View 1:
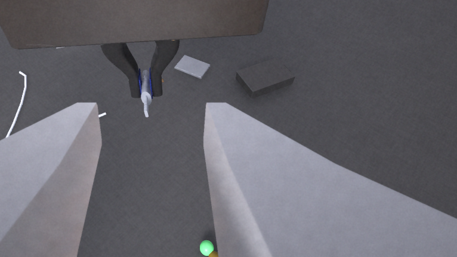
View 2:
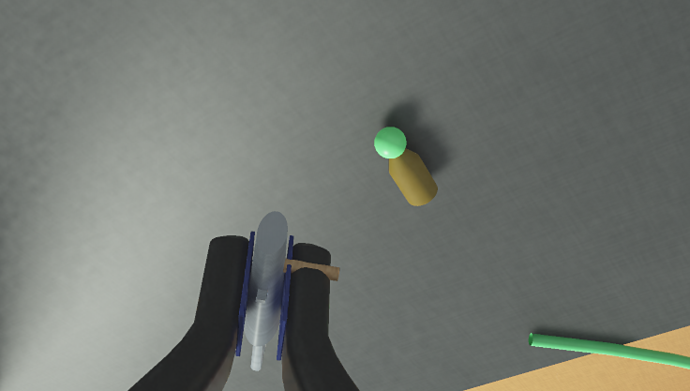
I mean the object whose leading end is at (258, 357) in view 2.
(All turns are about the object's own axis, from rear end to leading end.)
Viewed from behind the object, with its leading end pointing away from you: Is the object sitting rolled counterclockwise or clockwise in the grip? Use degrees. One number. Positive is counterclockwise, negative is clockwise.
-5
